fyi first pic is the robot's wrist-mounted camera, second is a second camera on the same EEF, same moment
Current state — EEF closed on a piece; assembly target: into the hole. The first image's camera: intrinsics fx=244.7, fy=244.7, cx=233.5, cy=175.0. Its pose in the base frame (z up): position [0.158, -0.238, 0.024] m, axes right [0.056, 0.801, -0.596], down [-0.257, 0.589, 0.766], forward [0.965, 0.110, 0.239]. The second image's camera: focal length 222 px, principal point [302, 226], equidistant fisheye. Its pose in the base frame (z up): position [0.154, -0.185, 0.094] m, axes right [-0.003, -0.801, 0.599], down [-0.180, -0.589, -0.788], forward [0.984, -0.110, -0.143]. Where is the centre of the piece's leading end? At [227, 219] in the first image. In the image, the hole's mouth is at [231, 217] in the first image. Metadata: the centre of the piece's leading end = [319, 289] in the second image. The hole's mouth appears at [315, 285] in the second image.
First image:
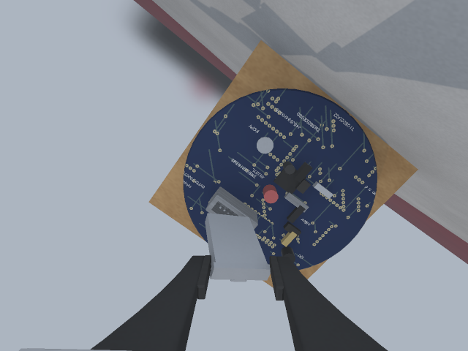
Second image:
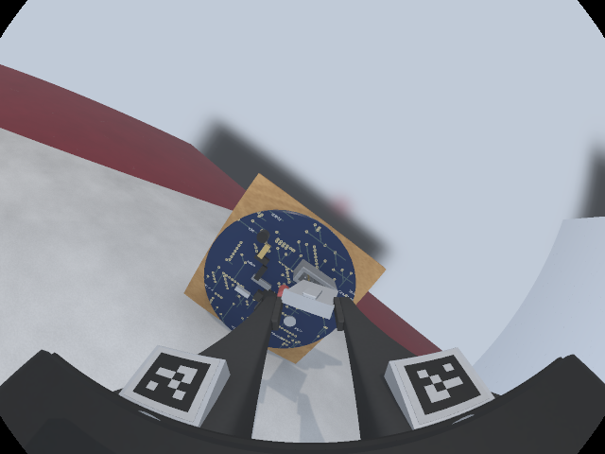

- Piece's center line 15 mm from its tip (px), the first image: [234, 247]
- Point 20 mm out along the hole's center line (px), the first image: [227, 243]
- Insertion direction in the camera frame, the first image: [0.06, -0.26, 0.96]
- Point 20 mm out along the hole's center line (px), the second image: [318, 307]
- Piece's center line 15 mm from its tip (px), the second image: [312, 297]
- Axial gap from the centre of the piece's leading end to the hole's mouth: 3.0 mm
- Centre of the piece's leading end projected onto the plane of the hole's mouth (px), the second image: [319, 286]
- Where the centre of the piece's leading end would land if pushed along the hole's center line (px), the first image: [227, 215]
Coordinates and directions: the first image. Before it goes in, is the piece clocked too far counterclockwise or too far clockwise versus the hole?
counterclockwise
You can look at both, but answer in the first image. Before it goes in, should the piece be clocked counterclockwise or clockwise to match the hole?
clockwise
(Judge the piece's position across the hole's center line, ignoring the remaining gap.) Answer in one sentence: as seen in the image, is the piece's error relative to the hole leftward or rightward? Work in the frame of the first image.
Its error is leftward.
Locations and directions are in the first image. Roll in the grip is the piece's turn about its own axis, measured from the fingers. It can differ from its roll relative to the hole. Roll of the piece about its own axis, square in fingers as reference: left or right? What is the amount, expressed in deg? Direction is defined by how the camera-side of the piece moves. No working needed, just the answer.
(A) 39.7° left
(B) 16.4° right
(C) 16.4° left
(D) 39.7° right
B
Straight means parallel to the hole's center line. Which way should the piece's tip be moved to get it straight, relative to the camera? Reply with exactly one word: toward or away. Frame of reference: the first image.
away
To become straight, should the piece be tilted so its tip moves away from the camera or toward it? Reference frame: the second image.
It should be tilted so its tip moves toward the camera.
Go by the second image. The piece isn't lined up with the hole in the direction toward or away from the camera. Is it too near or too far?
Too far
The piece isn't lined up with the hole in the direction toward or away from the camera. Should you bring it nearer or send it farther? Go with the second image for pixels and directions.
Nearer
